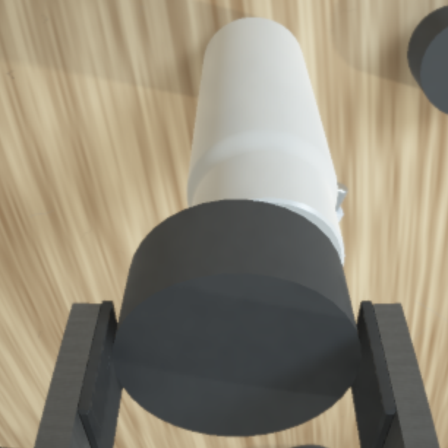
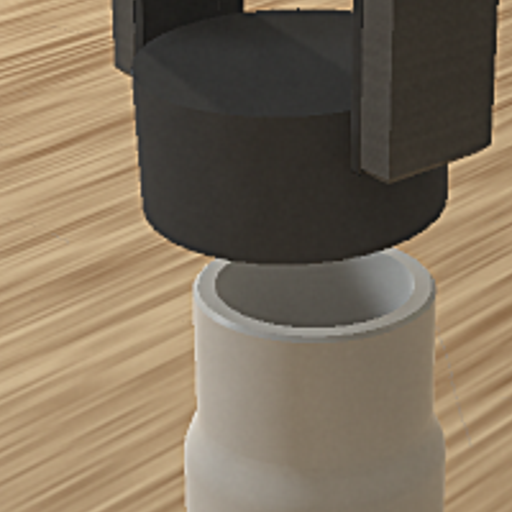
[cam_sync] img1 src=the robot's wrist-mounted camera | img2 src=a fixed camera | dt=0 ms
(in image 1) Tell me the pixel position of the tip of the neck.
(266, 264)
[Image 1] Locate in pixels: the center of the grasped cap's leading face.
(236, 288)
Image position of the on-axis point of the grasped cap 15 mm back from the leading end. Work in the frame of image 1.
(236, 349)
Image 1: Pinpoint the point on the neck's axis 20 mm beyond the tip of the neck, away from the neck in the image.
(270, 334)
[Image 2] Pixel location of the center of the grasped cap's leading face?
(295, 198)
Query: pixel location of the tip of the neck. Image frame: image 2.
(314, 282)
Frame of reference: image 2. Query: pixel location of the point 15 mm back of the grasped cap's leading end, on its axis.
(291, 88)
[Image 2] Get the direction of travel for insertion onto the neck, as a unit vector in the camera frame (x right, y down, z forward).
[-0.01, 0.90, 0.44]
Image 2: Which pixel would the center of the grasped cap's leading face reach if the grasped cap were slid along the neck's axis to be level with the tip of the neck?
(296, 317)
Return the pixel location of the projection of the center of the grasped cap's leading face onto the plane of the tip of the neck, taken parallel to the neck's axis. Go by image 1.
(236, 231)
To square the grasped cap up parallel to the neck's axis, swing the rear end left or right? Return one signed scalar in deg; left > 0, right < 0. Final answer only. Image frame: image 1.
0
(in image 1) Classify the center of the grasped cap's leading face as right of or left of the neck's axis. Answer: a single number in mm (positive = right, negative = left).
-6
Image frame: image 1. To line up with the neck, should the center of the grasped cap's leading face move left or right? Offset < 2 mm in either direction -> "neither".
Right
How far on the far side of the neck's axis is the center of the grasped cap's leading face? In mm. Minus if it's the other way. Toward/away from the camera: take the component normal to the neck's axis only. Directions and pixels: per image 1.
-9
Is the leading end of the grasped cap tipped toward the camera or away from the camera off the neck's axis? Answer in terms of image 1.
Away
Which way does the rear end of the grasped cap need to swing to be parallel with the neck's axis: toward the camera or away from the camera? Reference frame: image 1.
Away
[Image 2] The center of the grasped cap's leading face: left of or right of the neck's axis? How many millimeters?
Left, 2 mm
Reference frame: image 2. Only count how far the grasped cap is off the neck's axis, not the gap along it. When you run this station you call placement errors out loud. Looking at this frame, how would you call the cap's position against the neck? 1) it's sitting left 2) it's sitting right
1
